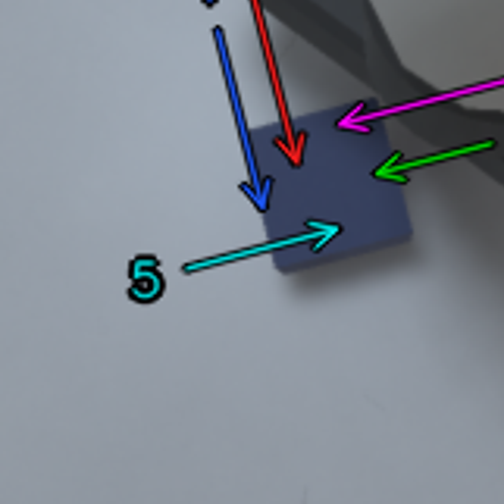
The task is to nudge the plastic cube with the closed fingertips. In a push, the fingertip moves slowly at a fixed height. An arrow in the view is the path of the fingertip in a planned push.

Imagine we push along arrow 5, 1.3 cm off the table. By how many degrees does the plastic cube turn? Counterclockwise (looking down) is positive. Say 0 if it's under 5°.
43
